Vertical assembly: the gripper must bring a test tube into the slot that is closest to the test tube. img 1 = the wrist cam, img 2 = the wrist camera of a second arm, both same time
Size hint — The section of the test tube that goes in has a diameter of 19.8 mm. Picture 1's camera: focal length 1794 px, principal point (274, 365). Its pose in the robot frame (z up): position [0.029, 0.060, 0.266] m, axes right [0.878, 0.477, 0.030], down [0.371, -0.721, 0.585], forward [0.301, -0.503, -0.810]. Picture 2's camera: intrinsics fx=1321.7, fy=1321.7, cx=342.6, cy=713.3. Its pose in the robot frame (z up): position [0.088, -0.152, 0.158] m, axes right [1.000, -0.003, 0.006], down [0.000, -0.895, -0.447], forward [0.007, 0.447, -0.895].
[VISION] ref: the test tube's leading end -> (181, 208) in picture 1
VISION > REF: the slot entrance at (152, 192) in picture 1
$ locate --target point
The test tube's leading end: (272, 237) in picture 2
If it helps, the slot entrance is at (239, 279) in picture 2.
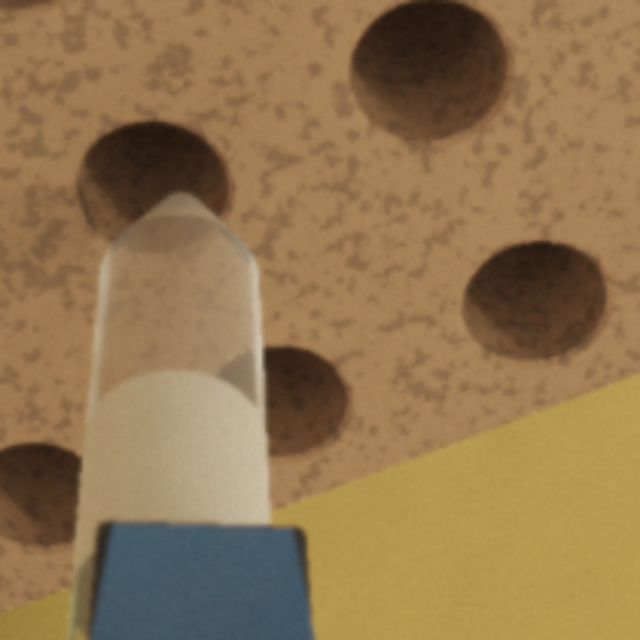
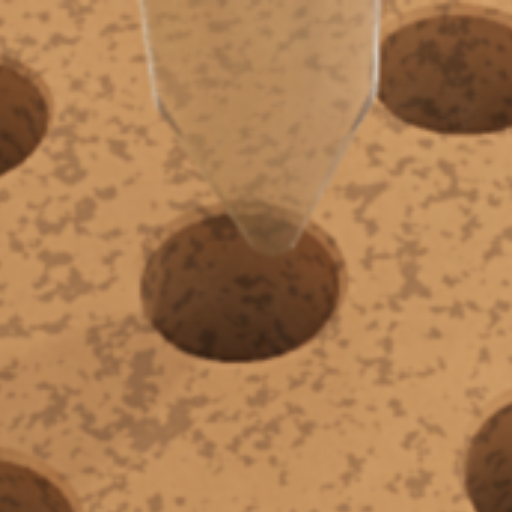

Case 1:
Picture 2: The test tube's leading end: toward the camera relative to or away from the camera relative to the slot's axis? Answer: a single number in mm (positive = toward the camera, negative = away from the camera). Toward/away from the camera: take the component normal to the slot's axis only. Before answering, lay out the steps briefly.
Picture 2: tip at (272, 237), slot at (239, 279)
Picture 1: tip at (181, 208), slot at (152, 192)
Let g be the gap along the axis, d the offset away from picture 2's camera, and s the offset to the right in picture 2
s ≈ 3.7 mm
In picture 2 it looks 3.8 mm out along the axis: 0.71 g + 0.71 d - 0.01 s = 3.8
In picture 1 it looks 2.0 mm out along the axis: 0.51 g - 0.81 d + 0.29 s = 2.0
Solving: g = 4.0 mm, d = 1.4 mm
Final answer: -1.4
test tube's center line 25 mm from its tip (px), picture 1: (178, 315)
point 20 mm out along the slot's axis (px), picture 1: (148, 273)
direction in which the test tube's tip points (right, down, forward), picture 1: [-0.03, -0.59, 0.81]
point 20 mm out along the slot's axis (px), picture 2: (224, 111)
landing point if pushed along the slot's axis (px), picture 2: (274, 267)
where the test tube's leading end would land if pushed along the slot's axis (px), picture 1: (181, 193)
